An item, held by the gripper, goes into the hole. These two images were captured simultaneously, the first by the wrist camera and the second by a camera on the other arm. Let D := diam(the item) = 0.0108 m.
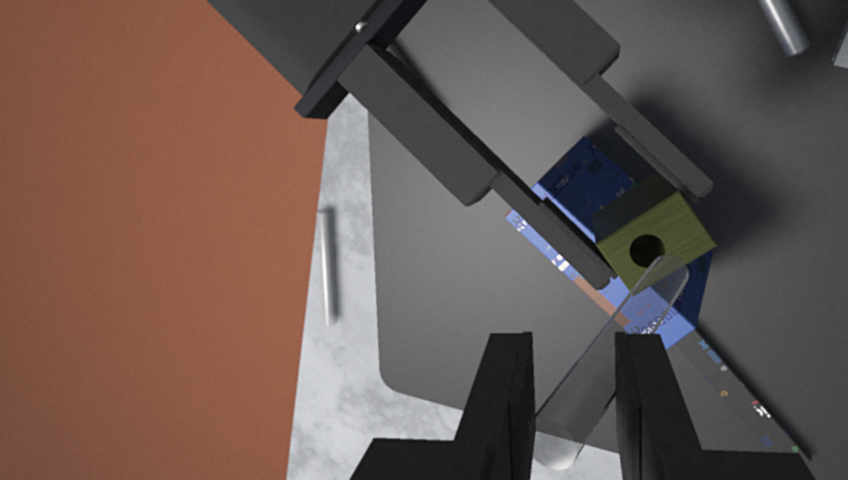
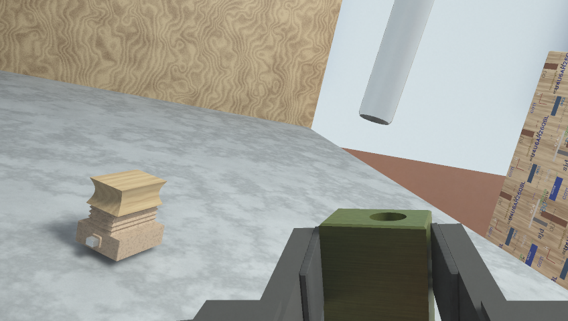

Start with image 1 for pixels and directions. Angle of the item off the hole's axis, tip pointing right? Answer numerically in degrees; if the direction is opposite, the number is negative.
+20.2
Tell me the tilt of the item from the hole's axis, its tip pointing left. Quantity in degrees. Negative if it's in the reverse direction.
-20.2
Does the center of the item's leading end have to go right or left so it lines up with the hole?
left
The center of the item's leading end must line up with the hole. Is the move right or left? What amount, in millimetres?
left, 3.2 mm
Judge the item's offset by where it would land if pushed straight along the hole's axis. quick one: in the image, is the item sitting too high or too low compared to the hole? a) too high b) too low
a
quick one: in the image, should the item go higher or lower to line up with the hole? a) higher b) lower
b
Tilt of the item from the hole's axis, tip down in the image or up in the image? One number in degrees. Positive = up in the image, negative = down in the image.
+9.0
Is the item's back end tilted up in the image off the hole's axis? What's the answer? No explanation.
no
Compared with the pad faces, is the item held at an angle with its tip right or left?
right
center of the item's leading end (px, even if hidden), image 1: [670, 271]
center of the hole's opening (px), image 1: [647, 251]
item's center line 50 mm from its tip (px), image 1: [616, 348]
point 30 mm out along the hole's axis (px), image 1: [657, 273]
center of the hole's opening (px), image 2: [387, 216]
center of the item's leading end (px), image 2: [374, 119]
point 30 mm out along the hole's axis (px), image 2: [383, 121]
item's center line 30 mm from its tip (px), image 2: [406, 23]
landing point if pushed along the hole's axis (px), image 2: [378, 215]
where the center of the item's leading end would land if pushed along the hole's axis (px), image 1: [657, 248]
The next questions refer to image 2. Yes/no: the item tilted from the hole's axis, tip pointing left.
yes
